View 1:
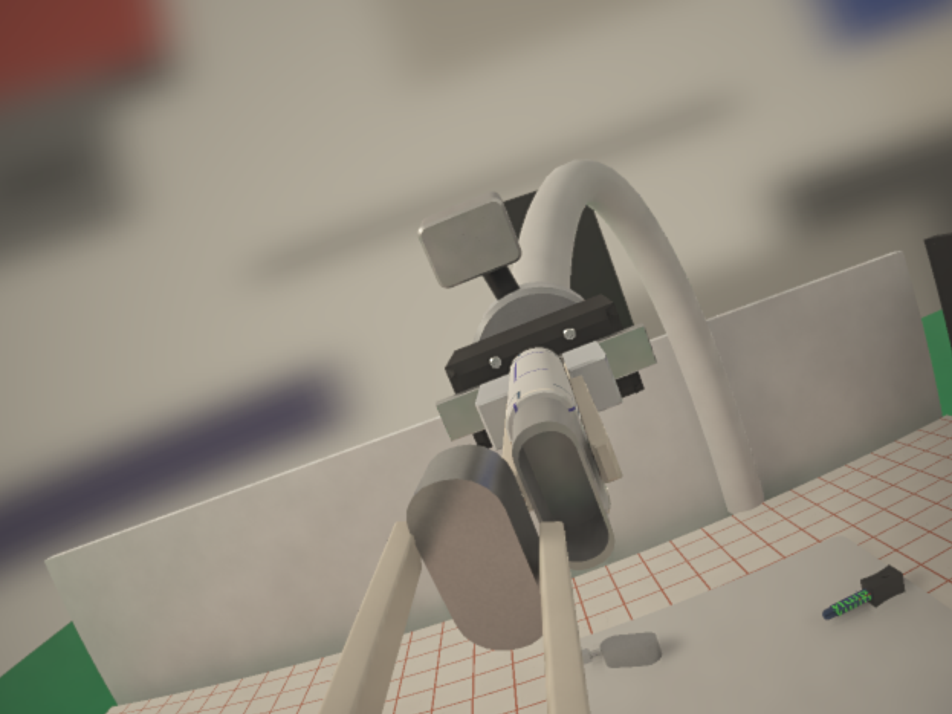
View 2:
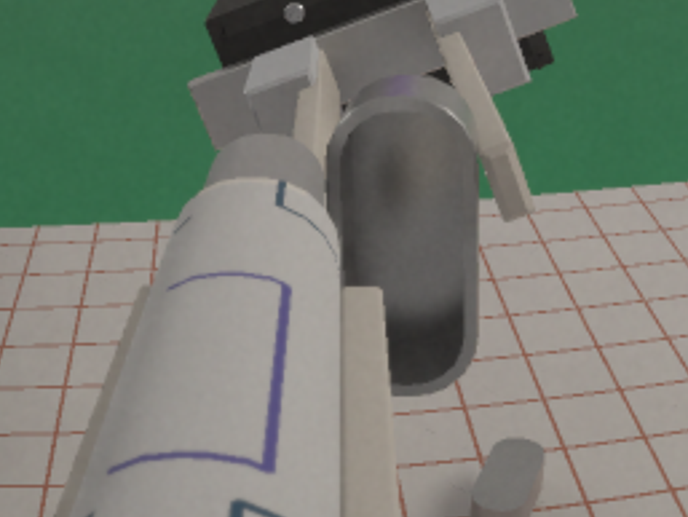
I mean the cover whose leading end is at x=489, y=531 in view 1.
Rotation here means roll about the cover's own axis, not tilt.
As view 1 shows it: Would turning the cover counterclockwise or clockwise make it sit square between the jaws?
clockwise
